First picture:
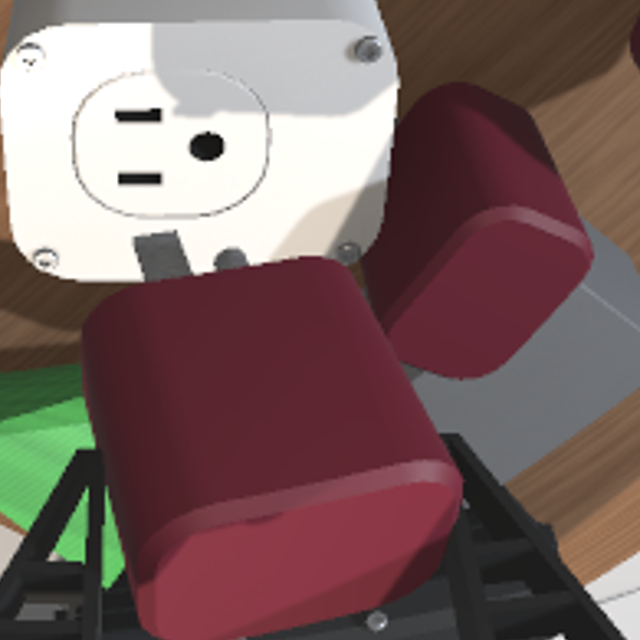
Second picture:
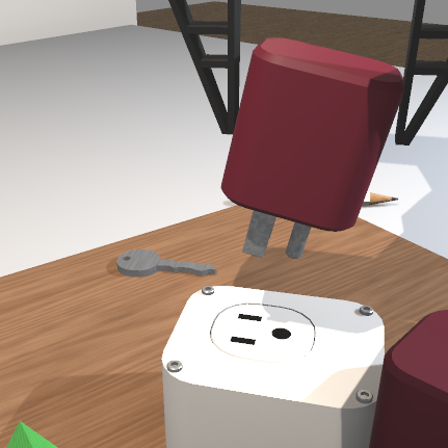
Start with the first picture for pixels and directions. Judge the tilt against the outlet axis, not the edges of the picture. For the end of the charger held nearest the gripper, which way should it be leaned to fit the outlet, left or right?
left
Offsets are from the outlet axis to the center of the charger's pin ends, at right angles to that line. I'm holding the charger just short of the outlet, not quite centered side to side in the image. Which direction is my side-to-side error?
Rightward.
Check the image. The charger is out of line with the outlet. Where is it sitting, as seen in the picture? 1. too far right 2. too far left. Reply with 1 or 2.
1
